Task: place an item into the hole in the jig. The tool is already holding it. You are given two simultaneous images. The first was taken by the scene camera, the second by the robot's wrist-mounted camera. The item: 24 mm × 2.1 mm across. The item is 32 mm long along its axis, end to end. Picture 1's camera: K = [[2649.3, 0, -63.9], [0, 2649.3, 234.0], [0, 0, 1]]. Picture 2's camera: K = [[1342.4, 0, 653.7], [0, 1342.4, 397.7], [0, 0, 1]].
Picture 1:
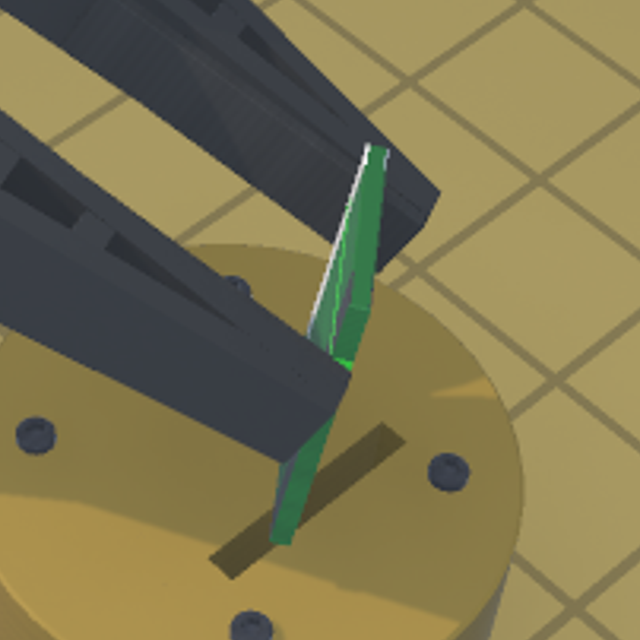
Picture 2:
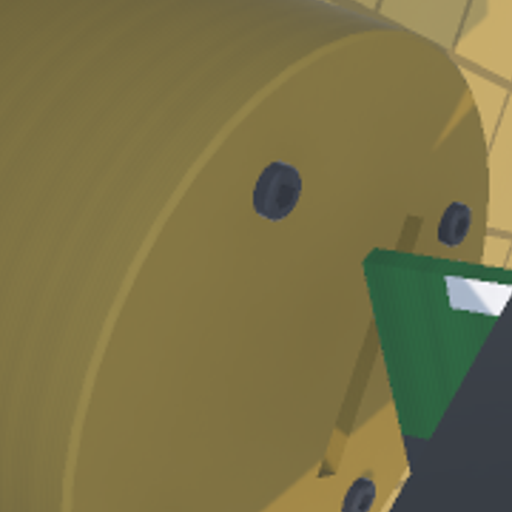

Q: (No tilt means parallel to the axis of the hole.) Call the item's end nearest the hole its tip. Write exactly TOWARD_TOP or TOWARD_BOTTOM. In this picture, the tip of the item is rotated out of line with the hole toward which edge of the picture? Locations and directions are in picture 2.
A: TOWARD_BOTTOM
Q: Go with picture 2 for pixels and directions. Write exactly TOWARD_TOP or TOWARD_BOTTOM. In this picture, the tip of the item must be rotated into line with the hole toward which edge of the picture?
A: TOWARD_TOP
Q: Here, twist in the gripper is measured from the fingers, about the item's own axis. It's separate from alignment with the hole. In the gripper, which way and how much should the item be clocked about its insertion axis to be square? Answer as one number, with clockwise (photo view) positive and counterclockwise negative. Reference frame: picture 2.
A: 13°
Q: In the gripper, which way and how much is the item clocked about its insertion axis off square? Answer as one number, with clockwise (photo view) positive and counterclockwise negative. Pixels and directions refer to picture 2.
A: -13°
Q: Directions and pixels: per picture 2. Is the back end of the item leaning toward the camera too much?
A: Yes
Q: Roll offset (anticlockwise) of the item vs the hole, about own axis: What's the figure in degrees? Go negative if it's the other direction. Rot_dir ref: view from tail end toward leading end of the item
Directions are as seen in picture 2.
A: 37
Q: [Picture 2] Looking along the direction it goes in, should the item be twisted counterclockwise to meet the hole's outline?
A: No.
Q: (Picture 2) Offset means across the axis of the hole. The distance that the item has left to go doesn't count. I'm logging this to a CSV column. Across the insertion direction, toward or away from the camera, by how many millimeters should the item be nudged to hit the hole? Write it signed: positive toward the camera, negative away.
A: -2.9
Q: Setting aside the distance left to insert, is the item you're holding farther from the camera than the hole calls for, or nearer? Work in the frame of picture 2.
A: Nearer
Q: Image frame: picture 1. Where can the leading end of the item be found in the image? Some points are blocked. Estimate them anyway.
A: (290, 460)
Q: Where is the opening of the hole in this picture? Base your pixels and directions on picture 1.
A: (309, 499)
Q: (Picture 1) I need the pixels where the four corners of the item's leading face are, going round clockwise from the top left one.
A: (291, 377), (311, 382), (289, 548), (268, 542)
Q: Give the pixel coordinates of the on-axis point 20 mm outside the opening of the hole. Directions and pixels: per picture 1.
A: (329, 380)
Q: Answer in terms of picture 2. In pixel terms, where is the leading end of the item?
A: (391, 366)
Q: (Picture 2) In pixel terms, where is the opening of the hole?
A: (370, 348)
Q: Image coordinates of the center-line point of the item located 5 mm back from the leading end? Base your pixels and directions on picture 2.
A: (442, 376)
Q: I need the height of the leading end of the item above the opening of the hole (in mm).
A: 3.9
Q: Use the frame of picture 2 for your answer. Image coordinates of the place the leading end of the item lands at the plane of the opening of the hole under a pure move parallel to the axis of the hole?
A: (354, 350)
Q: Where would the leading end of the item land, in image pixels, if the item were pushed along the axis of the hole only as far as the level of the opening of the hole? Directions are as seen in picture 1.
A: (287, 482)
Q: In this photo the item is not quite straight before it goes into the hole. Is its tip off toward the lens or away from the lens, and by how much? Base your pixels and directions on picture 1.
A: Toward the lens, 10°
